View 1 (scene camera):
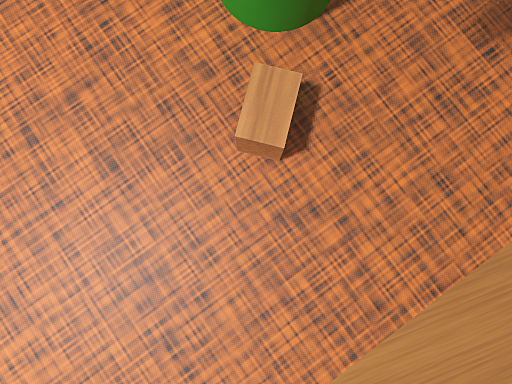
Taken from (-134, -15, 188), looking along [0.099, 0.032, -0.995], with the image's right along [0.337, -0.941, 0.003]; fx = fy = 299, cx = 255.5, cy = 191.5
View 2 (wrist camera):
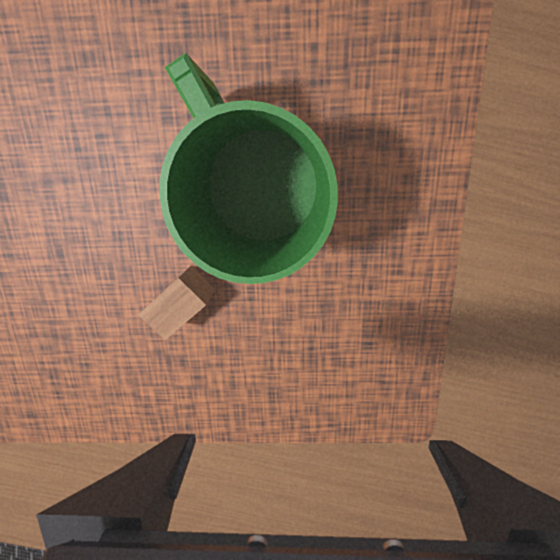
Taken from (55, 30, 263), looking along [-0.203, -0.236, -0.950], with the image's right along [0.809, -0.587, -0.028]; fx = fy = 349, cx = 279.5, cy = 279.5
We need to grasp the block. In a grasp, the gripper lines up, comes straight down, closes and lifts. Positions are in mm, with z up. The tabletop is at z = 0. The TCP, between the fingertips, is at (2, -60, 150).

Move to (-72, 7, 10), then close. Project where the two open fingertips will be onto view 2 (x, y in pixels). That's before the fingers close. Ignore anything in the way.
(115, 290) and (234, 292)

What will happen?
It's held firmly, and lifts cleanly.

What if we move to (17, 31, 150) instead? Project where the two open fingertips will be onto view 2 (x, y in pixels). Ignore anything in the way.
(55, 234) and (334, 237)

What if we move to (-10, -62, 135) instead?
(187, 426) and (394, 431)

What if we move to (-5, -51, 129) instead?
(185, 396) and (389, 400)
